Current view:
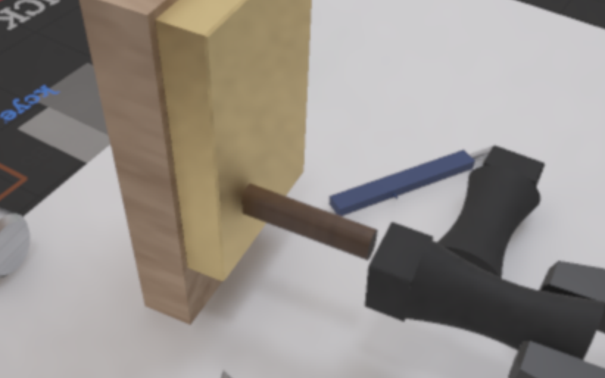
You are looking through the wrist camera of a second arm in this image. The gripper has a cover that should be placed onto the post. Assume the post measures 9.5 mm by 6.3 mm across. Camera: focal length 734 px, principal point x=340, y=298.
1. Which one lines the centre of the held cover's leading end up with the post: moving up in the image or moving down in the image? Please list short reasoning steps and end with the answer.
Leading end at x=377, y=264, post at x=372, y=245
Gap along the axis ≈ 2.2 mm
Pushed straight on, it lands at x=369, y=261
Its miss has a component of 16.6 px down in the image
Scale that way ≈ 3.85 px/mm
Offset = 16.6 / 3.85 = 4.3 mm
Answer: Up
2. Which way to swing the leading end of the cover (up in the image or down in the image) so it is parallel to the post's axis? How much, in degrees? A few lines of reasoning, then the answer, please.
Leading end at x=377, y=264
50 mm back along its center line: x=562, y=333
If it were straight, that would be at x=562, y=334
The difference has a component of 0.3 px up in the image
At about 4.01 px/mm, that's 0.3 / 4.01 = 0.1 mm
Its tail end leans asin(0.1 / 50) = 0° that way
Answer: 0°
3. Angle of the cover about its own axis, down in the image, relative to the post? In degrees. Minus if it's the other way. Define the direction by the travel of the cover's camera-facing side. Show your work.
Across its leading end, its midline runs from x=365, y=288 to x=389, y=242
Matched to the post, that would run from x=365, y=286 to x=388, y=244
So it's rolled about 7° down in the image
Answer: +7
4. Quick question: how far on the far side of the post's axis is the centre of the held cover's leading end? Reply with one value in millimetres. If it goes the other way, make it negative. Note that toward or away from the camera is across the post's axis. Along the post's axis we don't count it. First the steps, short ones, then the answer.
Leading end at x=377, y=264, post at x=372, y=245
Gap along the axis ≈ 2.2 mm
Pushed straight on, it lands at x=369, y=261
Its miss has a component of 3.5 px farther from the camera
Scale that way ≈ 0.7 px/mm
Offset = 3.5 / 0.7 = 5.0 mm
Answer: +5.0
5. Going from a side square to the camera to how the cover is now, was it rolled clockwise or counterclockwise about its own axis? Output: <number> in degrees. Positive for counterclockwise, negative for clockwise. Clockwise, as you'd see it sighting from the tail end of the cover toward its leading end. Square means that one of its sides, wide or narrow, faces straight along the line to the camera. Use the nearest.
-34
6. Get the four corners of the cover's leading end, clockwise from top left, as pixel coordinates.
x=392, y=219, x=386, y=263, x=363, y=308, x=367, y=266
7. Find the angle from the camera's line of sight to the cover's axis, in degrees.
80
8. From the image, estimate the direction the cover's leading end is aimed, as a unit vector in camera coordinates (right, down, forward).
[-0.91, -0.35, 0.20]
